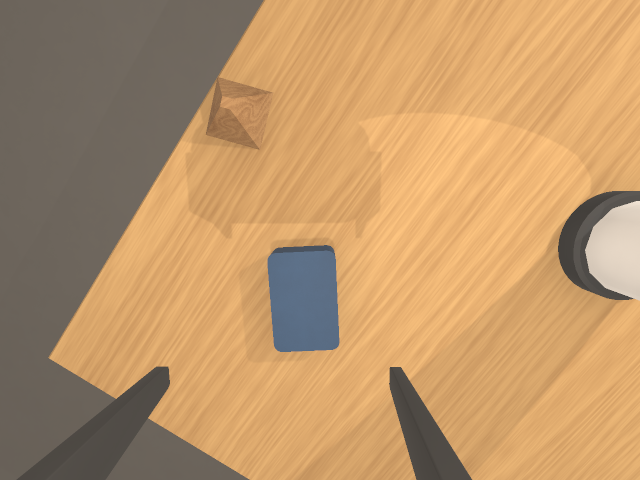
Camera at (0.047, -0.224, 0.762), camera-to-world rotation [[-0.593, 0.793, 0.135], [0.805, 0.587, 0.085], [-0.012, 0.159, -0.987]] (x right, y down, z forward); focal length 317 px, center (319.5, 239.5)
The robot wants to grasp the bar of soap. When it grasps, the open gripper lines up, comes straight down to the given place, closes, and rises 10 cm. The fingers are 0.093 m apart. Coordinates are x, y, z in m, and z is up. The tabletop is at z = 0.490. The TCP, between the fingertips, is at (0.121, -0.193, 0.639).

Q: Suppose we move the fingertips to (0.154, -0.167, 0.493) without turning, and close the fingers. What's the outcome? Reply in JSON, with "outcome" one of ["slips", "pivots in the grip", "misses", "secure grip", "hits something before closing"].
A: {"outcome": "secure grip"}

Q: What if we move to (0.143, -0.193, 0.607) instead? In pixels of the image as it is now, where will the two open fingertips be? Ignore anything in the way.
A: (176, 370) and (351, 371)

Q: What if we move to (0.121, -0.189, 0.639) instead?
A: (177, 380) and (397, 381)

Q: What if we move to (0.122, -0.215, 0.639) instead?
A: (123, 349) and (345, 349)
